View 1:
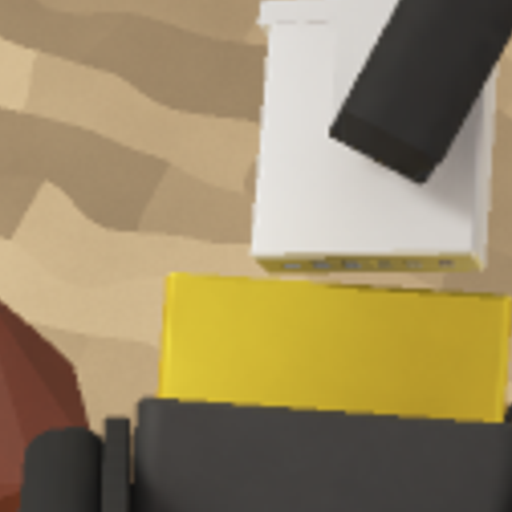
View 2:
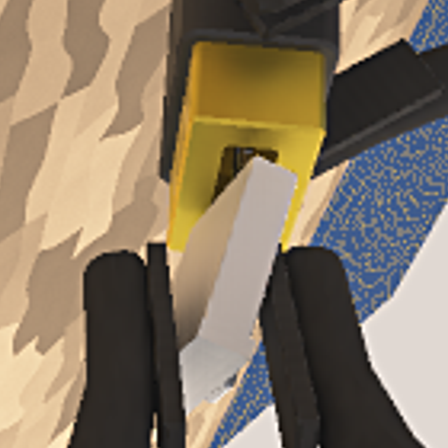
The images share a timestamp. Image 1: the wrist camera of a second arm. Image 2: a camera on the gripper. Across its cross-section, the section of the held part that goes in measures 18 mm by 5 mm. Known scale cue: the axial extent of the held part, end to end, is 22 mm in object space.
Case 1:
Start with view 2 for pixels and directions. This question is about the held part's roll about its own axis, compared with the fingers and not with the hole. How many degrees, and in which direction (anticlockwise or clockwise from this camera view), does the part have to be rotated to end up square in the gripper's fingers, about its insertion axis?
18°, anticlockwise
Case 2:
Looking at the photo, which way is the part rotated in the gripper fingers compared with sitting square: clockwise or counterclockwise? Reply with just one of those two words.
clockwise
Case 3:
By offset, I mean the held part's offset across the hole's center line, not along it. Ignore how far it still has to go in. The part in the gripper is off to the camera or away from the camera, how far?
To the camera, 2.0 mm.
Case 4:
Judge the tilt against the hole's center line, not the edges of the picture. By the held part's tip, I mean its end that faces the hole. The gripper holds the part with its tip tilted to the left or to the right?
The tip is tilted to the right.
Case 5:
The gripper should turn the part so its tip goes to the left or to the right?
So the tip goes to the left.
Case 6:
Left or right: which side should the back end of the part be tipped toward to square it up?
Right
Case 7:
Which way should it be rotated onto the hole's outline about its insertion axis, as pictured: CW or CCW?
CCW
